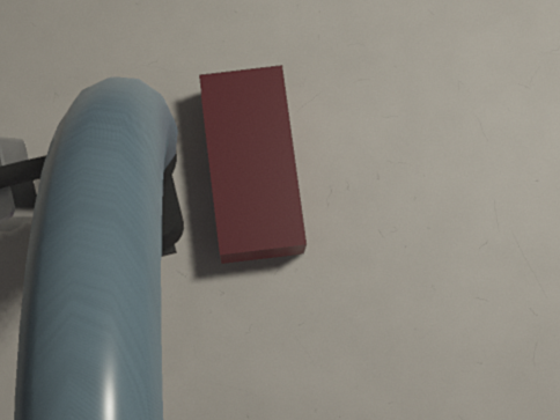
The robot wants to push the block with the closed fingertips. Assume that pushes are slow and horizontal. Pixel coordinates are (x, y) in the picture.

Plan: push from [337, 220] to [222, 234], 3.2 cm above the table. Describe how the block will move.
It slides, and turns clockwise by about 40° (seen from above).
